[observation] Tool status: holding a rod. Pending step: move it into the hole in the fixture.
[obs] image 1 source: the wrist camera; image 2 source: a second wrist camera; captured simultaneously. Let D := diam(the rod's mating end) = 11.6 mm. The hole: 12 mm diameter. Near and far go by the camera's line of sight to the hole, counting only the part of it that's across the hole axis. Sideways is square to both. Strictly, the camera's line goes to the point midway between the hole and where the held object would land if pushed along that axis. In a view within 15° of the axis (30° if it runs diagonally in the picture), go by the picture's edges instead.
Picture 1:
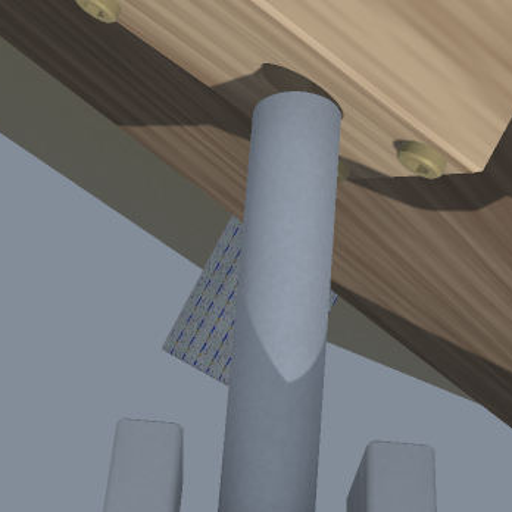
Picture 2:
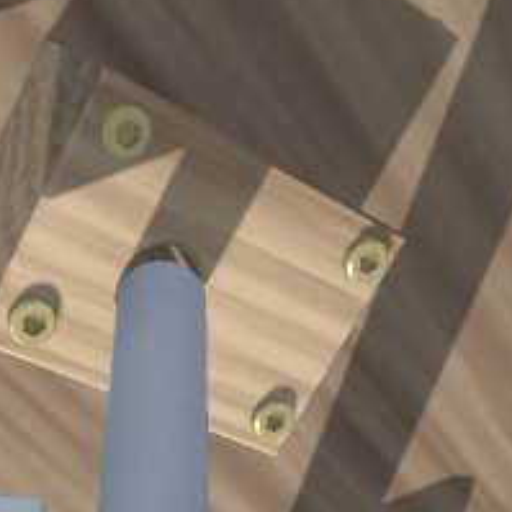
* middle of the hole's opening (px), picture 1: (297,93)
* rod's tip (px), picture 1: (296,117)
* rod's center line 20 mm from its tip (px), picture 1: (285,258)
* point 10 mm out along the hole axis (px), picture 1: (261,161)
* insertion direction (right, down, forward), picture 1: [0.47, -0.88, -0.05]
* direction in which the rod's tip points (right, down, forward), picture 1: [0.09, -0.97, 0.21]
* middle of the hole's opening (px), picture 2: (162,291)
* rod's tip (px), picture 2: (161,300)
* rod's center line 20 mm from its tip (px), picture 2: (157,394)
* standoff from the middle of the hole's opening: 2.8 mm
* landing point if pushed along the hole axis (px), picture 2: (152,293)
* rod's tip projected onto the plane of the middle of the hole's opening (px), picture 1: (306,98)
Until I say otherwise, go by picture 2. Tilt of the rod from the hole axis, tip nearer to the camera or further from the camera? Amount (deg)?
10 degrees further
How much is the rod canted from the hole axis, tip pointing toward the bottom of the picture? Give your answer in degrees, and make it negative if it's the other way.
-26
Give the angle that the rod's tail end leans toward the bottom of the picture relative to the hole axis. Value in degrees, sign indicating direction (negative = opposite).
26
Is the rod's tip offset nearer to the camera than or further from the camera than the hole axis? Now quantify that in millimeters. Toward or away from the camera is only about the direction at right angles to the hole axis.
1.0 mm nearer
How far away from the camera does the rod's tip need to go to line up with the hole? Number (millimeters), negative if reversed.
1.0
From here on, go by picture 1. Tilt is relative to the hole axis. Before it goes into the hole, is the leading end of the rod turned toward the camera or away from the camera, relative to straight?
away
